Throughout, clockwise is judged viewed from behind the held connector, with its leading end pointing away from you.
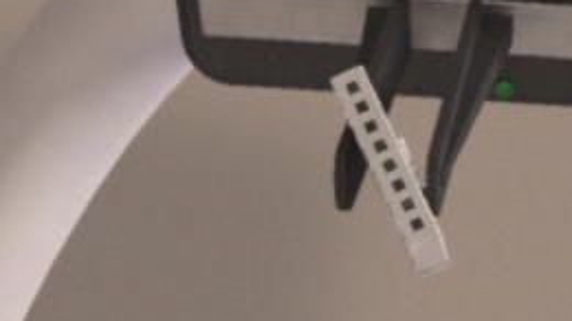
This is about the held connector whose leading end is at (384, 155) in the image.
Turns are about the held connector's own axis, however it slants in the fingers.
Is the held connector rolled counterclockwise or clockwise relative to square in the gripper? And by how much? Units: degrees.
28.4 deg clockwise
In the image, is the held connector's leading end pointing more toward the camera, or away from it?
Toward
